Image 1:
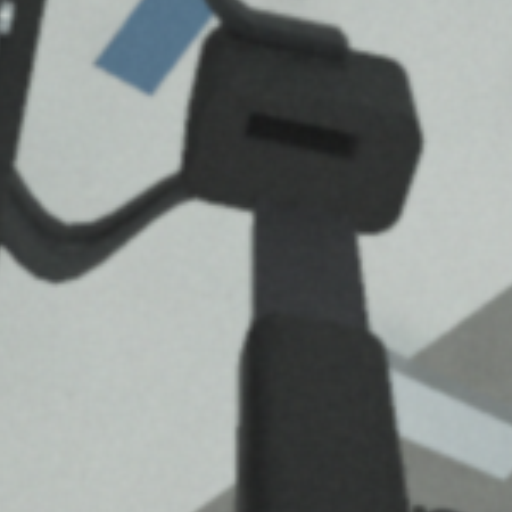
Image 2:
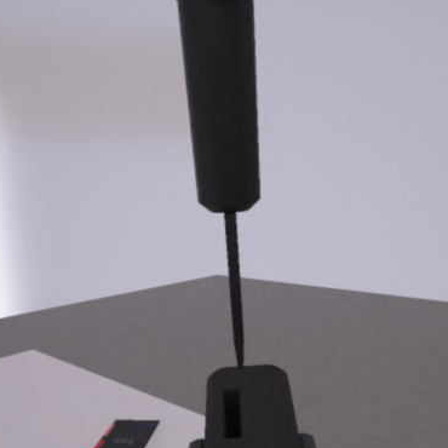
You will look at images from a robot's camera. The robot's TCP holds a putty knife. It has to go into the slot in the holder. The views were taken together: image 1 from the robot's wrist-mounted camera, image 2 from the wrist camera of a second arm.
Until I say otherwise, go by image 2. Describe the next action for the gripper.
Shift the putty knife 0.3 cm left. Then push it straight in.
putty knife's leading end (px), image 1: x=303, y=210
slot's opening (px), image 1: x=300, y=137
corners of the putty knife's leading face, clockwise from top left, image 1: x=255, y=197, x=352, y=217, x=350, y=223, x=253, y=203
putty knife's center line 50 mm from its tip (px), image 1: x=315, y=409
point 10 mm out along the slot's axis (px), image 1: x=302, y=164
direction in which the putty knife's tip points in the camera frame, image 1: [-0.03, -0.45, 0.89]
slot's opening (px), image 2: x=231, y=411
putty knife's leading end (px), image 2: x=239, y=350
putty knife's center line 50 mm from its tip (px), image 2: x=225, y=139
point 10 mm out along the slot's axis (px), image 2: x=229, y=381
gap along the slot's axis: 1.9 cm
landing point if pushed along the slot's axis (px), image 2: x=243, y=408
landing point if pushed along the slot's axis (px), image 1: x=300, y=154
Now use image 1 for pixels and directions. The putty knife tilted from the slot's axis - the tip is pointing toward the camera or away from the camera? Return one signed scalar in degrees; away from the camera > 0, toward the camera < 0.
0
